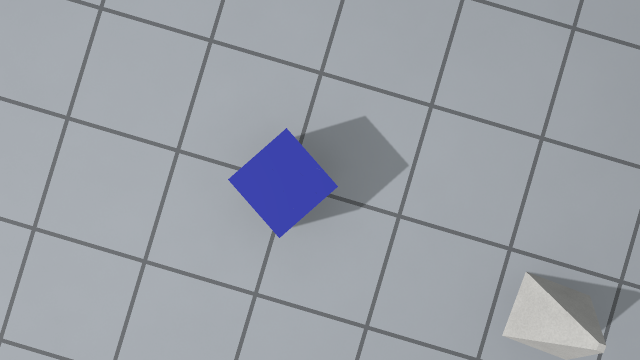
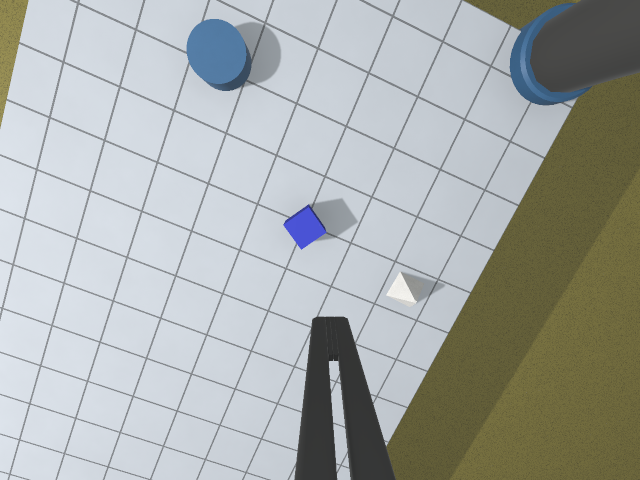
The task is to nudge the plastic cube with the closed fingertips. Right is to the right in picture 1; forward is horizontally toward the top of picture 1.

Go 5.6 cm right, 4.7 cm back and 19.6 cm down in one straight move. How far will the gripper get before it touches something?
All the way
